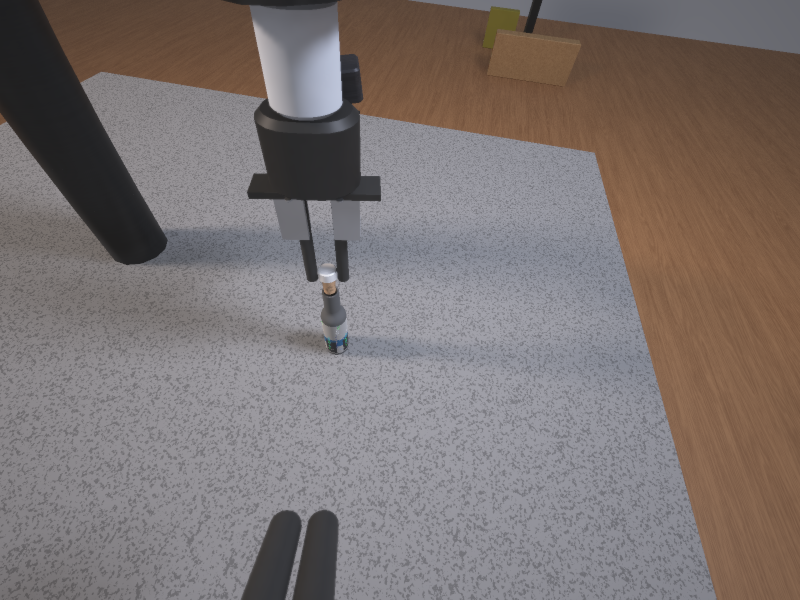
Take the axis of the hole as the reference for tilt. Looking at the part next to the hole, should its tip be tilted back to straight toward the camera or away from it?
Its tip should be tilted back away from the camera.
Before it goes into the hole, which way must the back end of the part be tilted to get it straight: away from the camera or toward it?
The back end must be tilted 6.7° toward the camera.
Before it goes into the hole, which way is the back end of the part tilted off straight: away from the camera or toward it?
The back end is tilted 6.7° away from the camera.
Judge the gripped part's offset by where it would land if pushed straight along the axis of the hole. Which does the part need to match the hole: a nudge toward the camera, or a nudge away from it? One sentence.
It needs a nudge away from the camera.
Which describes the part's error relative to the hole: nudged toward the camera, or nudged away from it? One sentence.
It's nudged toward the camera.
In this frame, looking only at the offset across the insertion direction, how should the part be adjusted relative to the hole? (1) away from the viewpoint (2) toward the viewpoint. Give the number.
1
